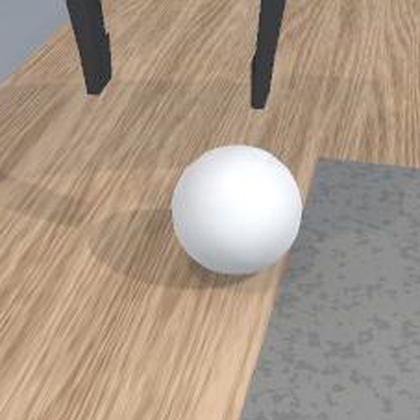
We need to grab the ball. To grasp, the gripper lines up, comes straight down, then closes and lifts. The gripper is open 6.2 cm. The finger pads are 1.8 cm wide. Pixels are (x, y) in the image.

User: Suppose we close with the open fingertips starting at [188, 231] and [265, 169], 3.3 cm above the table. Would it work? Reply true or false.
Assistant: true
